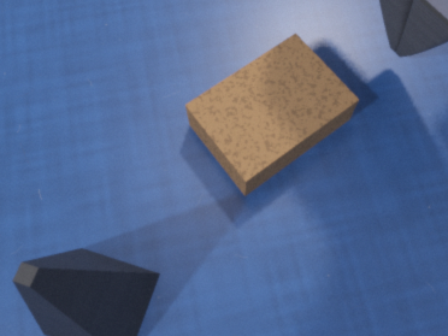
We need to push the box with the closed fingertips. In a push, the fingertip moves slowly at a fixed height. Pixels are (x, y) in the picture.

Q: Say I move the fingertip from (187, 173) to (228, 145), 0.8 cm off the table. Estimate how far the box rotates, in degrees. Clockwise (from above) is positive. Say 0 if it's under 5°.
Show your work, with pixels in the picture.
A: In the picture, it goes mostly right.
The center of mass is at (271, 112). Projected to the push's height, it's at (270, 116).
The push's line passes through the center of mass.
Pushing right, through the center of mass, slides it with almost no turn.
Answer: 0
